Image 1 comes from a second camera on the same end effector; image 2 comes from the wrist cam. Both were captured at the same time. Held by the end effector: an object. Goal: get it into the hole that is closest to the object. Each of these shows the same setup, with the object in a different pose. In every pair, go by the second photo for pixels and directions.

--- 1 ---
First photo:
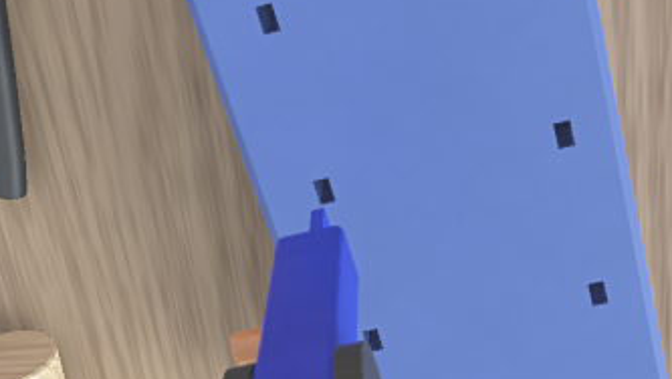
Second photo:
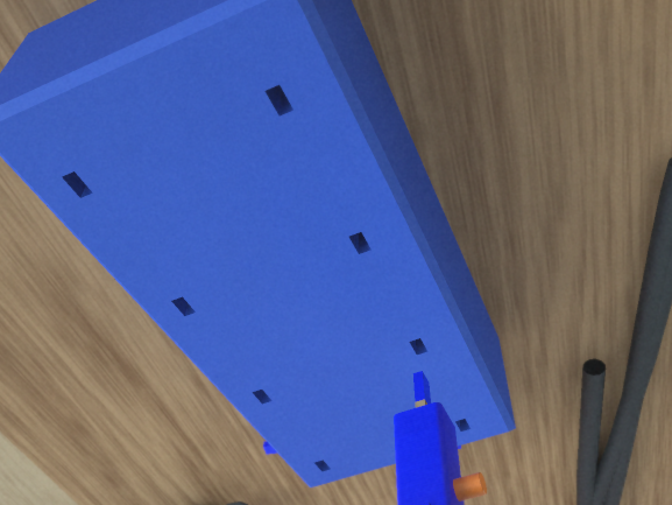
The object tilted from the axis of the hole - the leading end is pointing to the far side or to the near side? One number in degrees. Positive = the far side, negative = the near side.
0
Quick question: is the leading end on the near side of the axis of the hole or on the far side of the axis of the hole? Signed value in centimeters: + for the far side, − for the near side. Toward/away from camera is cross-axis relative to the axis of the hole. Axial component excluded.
0.0
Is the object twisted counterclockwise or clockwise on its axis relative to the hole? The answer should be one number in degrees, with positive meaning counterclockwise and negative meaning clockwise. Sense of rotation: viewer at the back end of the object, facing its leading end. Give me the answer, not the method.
0
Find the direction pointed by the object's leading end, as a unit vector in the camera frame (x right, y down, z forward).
[-0.07, -0.75, 0.66]

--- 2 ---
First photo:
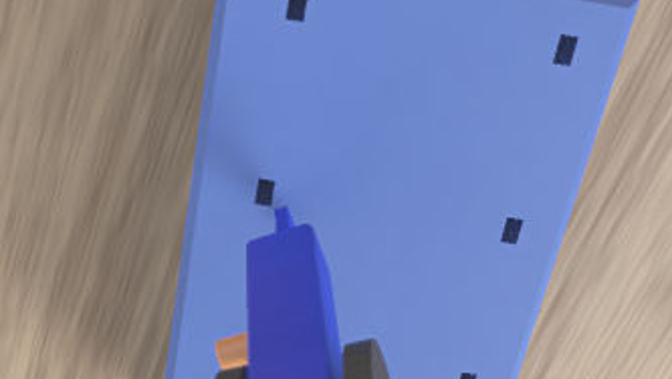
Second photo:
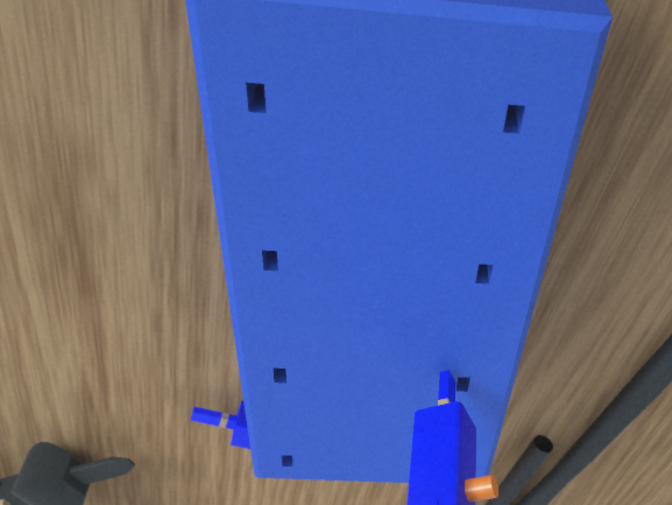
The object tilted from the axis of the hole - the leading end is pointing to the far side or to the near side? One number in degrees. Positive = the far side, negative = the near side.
1
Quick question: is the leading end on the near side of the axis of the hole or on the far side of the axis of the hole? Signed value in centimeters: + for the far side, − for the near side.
-0.3
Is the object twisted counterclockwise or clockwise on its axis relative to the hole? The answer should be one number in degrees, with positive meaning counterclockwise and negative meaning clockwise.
28
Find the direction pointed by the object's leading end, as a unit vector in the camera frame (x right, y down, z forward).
[0.05, -0.74, 0.67]

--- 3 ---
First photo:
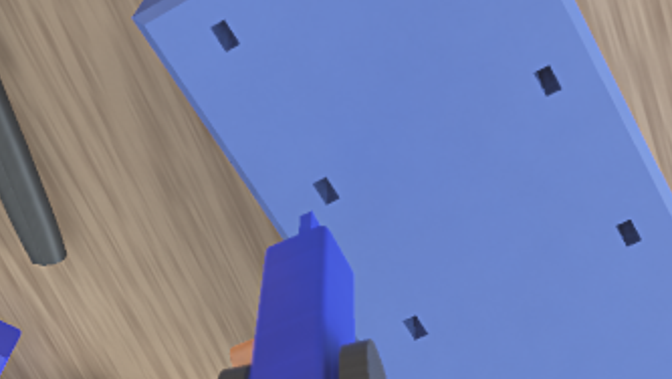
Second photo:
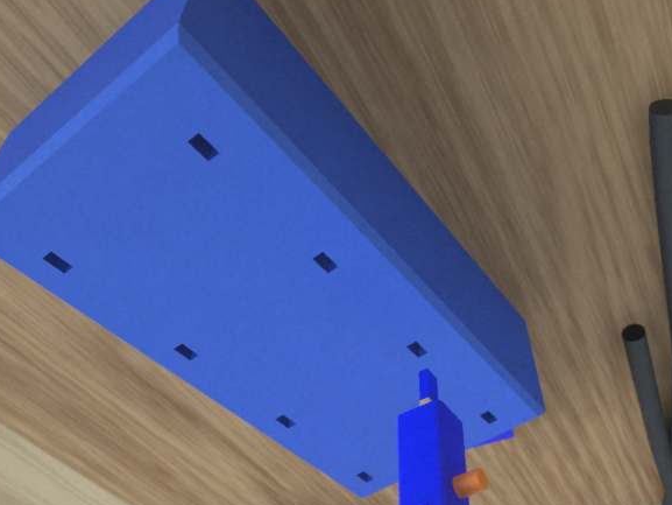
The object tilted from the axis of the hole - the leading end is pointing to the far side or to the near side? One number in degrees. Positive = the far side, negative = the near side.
-1
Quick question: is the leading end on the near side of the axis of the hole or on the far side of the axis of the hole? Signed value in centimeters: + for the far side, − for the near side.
-0.1
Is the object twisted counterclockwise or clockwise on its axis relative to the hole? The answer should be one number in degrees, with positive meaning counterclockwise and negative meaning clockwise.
-4
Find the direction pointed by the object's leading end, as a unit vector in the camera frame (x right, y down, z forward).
[-0.04, -0.76, 0.65]

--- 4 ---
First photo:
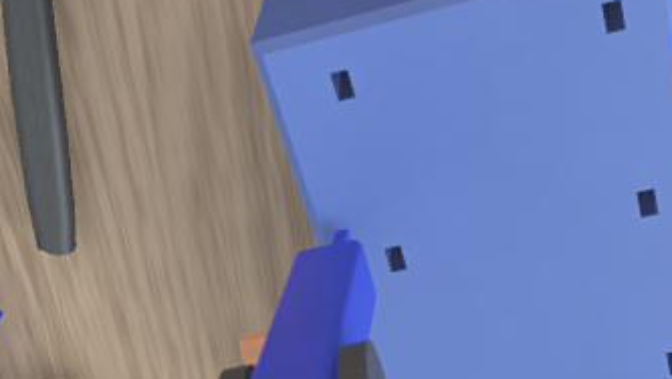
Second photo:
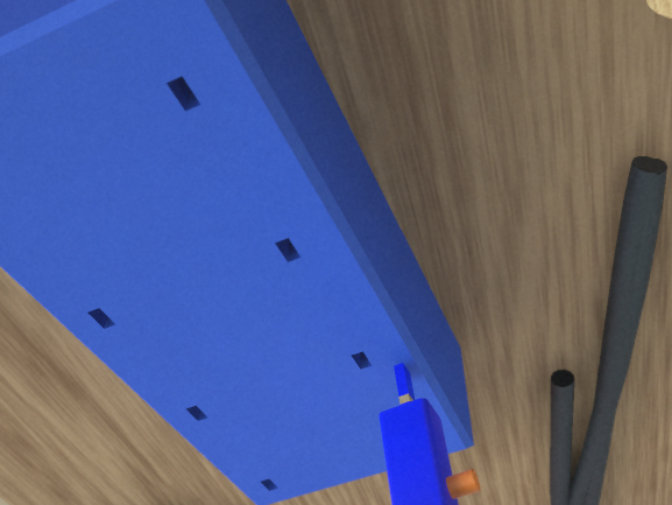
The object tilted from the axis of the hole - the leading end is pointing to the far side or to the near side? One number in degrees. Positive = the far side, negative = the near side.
-5
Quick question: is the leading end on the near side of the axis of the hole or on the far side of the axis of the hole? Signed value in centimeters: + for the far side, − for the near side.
0.2
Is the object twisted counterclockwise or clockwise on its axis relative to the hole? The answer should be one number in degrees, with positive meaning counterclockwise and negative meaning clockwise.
0
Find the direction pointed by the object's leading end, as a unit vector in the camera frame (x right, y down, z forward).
[-0.16, -0.80, 0.58]
